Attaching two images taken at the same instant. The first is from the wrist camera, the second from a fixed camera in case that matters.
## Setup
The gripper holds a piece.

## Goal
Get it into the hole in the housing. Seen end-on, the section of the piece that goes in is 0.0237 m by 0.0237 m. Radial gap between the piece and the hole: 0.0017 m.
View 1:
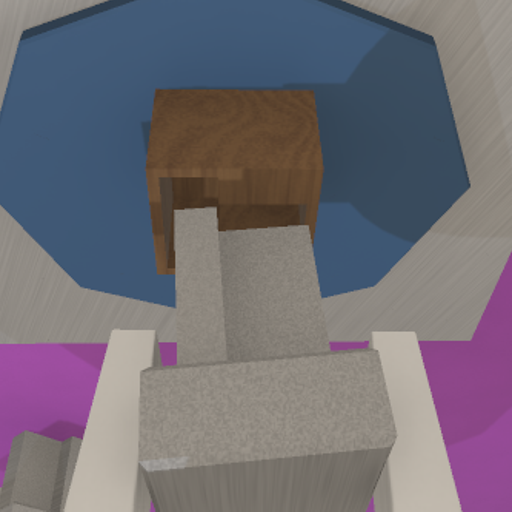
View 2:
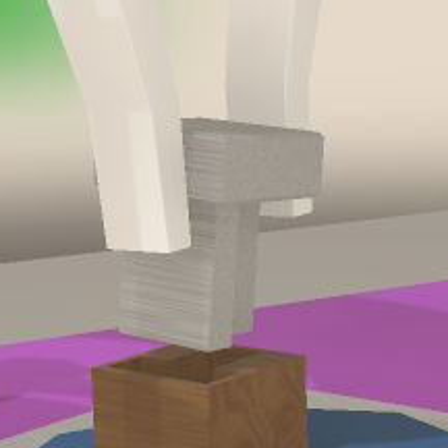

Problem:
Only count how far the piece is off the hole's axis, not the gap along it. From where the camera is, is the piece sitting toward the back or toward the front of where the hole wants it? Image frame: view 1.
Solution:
front

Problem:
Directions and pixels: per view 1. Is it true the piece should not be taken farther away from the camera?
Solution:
No

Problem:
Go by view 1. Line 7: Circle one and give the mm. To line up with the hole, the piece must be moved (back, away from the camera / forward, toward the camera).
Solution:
Back, away from the camera, 1.1 mm

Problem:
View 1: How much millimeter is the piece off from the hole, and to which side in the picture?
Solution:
1.7 mm to the right

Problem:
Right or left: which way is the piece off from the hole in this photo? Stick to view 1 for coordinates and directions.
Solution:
It's off to the right.

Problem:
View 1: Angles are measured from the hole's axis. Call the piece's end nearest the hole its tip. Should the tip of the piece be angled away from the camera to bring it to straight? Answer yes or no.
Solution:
yes

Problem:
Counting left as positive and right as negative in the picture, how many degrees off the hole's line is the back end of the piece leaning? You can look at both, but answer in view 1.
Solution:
-4°

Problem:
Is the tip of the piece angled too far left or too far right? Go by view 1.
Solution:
Too far left

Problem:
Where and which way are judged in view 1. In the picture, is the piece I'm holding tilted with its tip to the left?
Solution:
Yes
